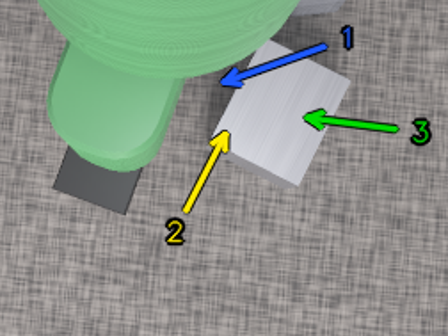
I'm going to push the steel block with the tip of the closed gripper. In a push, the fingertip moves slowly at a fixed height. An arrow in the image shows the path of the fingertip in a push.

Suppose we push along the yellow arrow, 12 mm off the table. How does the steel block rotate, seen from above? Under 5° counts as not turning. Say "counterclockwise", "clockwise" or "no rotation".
clockwise
